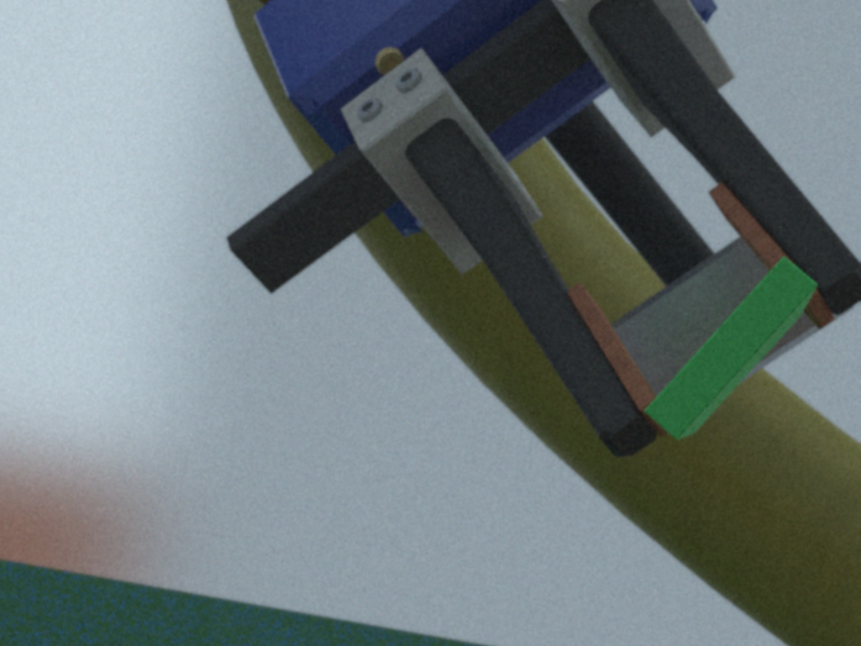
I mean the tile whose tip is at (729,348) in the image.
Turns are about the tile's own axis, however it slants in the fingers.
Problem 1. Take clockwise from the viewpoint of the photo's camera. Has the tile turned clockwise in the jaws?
No
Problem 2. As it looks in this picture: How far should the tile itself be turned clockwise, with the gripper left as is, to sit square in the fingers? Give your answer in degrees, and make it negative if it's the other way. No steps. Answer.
+14
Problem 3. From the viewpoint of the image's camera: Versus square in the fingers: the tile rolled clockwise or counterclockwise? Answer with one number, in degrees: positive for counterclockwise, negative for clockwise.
+14
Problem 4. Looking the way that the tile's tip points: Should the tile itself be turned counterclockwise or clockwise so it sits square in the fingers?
Counterclockwise
